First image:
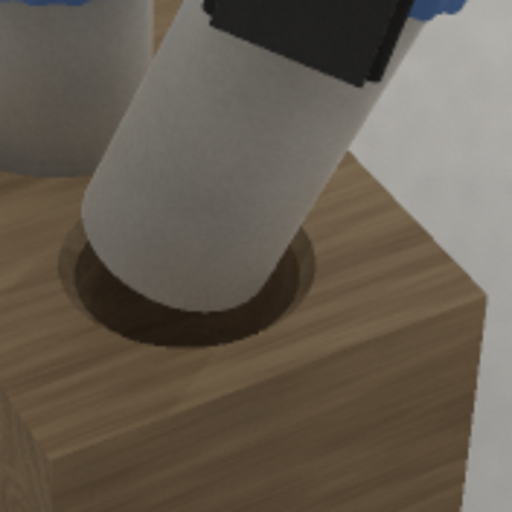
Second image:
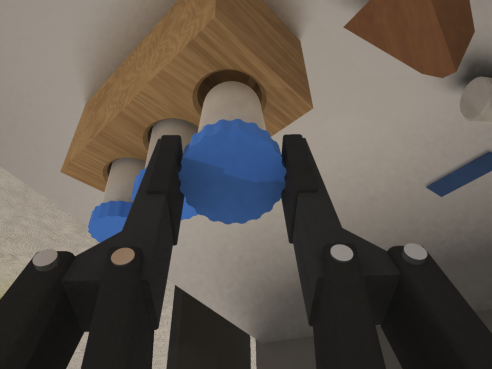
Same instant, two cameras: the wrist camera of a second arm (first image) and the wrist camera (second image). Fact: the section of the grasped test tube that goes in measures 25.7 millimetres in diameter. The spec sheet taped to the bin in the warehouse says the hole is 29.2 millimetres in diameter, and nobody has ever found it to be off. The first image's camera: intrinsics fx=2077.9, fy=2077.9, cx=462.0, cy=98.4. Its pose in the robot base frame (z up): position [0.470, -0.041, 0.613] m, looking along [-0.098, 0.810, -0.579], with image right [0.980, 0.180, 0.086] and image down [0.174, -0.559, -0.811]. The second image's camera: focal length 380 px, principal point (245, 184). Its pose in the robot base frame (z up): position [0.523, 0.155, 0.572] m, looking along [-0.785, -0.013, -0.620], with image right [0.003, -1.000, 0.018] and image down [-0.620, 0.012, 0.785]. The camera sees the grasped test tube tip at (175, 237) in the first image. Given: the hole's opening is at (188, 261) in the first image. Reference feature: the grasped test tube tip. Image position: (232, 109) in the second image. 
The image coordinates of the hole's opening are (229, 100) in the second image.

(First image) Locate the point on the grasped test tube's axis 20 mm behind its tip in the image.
(234, 133)
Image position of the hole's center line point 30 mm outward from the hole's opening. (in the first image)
(190, 72)
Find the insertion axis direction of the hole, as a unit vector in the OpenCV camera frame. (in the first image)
[-0.09, 0.81, 0.58]
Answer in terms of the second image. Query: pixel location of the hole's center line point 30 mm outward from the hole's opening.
(228, 149)
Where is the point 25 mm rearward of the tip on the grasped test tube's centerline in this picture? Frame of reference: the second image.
(232, 130)
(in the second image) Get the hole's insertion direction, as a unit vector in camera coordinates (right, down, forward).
[-0.02, -0.78, 0.62]
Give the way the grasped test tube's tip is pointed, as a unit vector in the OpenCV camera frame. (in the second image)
[-0.04, -0.50, 0.87]
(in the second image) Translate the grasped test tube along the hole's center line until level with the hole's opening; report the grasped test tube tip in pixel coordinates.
(232, 102)
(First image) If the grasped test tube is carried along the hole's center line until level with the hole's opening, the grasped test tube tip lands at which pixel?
(175, 264)
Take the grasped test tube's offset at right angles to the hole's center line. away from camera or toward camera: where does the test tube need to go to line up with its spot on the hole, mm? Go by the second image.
toward camera, 1.4 mm
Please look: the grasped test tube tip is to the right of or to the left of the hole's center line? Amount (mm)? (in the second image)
1.1 mm right
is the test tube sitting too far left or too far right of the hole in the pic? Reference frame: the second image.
too far right
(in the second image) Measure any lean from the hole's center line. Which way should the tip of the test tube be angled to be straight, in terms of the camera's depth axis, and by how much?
Toward the camera, 22.0°
